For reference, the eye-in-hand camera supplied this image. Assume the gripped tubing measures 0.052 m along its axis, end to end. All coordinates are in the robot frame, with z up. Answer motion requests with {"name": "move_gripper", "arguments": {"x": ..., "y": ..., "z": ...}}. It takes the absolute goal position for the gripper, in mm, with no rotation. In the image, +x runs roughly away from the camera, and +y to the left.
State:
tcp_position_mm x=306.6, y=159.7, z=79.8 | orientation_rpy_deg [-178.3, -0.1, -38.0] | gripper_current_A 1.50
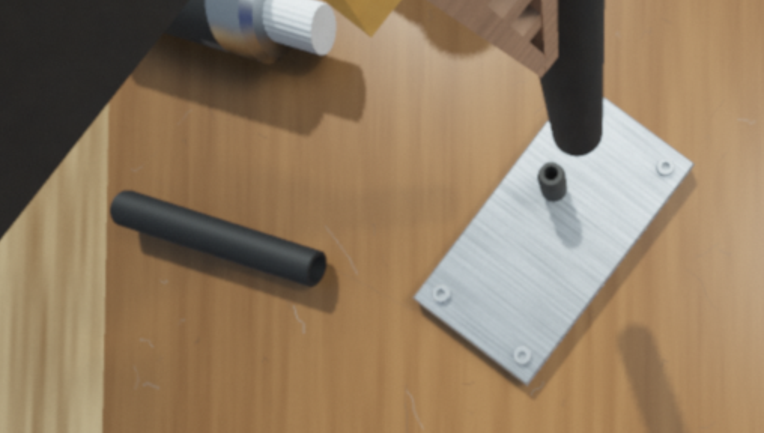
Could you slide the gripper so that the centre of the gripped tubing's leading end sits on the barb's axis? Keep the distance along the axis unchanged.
{"name": "move_gripper", "arguments": {"x": 305.5, "y": 166.1, "z": 79.8}}
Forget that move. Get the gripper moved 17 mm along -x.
{"name": "move_gripper", "arguments": {"x": 289.6, "y": 159.7, "z": 79.8}}
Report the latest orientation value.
[-178.3, -0.1, -38.0]
